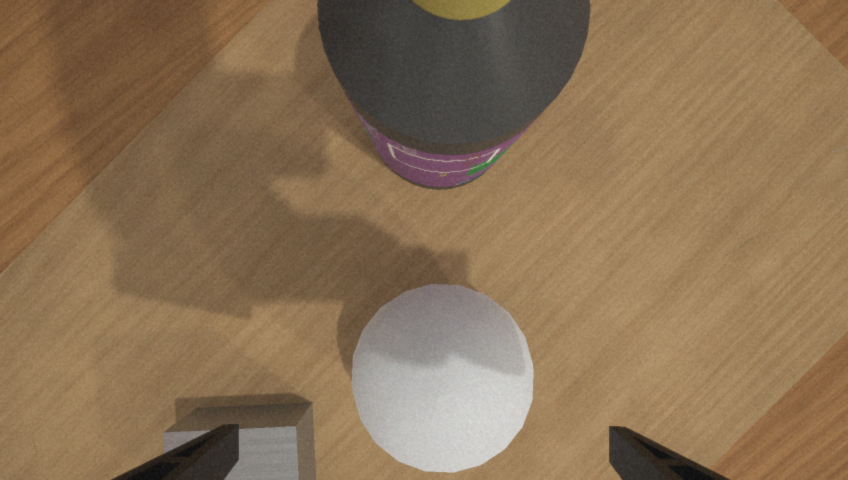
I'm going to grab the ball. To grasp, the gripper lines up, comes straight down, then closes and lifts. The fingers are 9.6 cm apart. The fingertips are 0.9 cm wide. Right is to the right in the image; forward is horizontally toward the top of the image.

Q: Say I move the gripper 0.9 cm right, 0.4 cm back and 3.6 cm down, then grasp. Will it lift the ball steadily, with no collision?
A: No

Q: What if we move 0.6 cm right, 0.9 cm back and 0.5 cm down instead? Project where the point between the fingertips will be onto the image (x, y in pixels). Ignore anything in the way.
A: [444, 470]

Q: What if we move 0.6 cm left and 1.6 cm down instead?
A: [402, 419]
